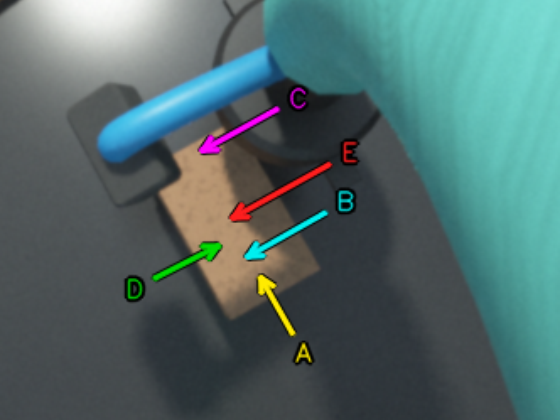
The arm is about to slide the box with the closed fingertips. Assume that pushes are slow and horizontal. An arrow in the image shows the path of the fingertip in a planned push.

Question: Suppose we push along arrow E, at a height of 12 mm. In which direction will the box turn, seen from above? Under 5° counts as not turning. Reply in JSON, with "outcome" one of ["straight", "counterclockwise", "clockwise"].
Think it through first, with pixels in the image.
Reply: The push goes from (329, 164) to (233, 217).
In the image, it goes mostly left.
The center of mass is at (229, 221).
The push's line passes through the center of mass.
Pushing left, through the center of mass, slides it with almost no turn.
Answer: {"outcome": "straight"}
